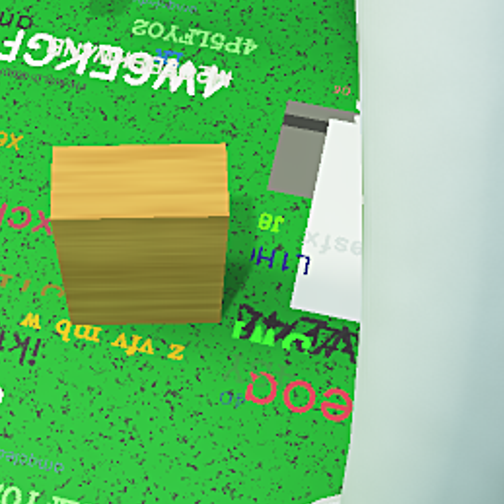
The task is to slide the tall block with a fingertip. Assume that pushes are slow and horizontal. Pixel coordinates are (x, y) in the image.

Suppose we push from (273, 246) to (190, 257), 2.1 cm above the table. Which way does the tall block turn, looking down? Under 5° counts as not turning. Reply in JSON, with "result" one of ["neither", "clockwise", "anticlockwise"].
{"result": "neither"}
